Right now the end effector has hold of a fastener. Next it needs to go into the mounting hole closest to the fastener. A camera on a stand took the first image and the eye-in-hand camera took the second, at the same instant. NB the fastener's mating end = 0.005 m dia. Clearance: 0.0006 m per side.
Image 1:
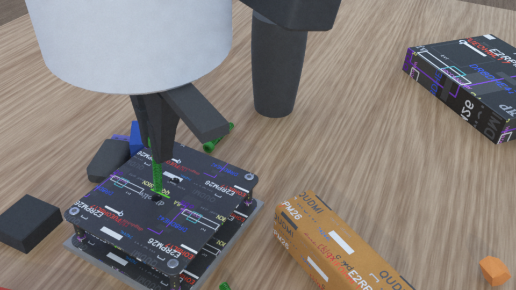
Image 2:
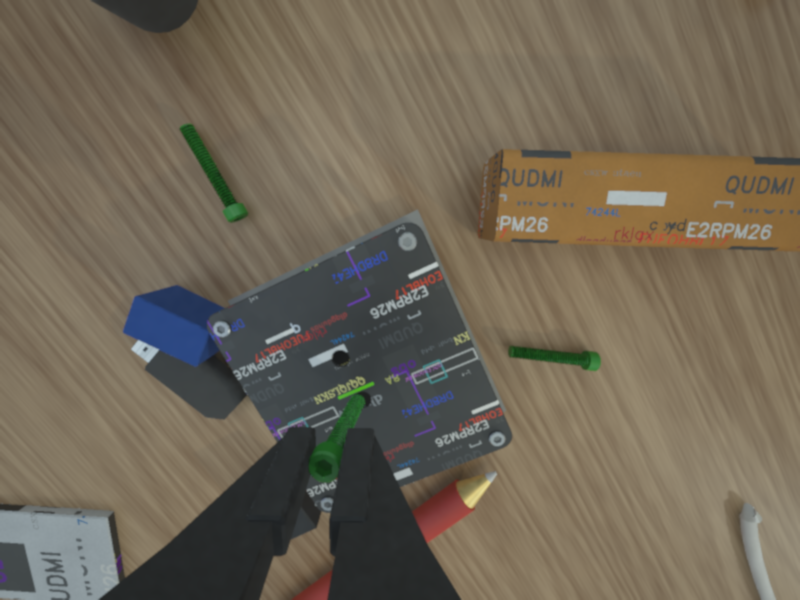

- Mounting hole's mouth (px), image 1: (156, 197)
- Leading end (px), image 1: (158, 189)
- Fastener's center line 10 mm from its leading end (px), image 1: (157, 175)
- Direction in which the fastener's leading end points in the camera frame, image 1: [-0.07, 0.85, 0.53]
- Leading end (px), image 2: (357, 401)
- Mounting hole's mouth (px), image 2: (362, 399)
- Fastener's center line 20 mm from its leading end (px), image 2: (340, 434)
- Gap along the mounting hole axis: 4.3 mm
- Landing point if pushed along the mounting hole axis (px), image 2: (359, 394)
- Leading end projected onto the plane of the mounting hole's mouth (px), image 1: (158, 195)
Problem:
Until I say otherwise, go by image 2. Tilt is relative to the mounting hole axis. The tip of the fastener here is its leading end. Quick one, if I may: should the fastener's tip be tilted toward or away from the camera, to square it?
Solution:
Toward
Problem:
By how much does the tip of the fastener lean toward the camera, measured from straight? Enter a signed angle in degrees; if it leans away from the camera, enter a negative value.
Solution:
-4°
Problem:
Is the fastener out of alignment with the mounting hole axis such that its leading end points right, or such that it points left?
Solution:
Right
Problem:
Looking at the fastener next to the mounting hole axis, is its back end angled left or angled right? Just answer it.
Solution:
Left
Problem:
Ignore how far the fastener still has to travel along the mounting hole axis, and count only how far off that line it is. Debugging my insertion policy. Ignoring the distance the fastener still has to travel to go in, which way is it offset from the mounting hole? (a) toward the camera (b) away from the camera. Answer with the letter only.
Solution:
a
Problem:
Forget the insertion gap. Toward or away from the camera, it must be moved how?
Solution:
Away from the camera
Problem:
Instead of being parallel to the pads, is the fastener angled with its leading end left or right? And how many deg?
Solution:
Right, 7 degrees
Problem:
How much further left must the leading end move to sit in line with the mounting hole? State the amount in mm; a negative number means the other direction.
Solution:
-1.6
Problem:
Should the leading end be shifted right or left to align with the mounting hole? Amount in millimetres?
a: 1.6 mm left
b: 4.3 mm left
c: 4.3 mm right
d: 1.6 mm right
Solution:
d
